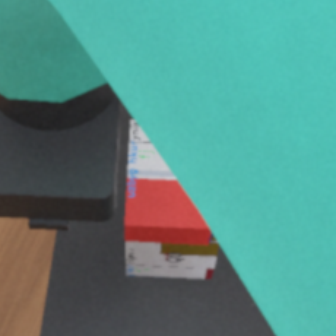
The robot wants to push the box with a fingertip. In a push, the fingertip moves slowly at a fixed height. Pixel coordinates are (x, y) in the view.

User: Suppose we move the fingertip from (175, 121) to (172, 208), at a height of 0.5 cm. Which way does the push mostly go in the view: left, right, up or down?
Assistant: down

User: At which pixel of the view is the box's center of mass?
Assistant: (173, 203)

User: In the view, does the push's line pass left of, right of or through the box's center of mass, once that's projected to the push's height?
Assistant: Through it

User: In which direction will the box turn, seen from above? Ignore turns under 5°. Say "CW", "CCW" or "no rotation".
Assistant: no rotation
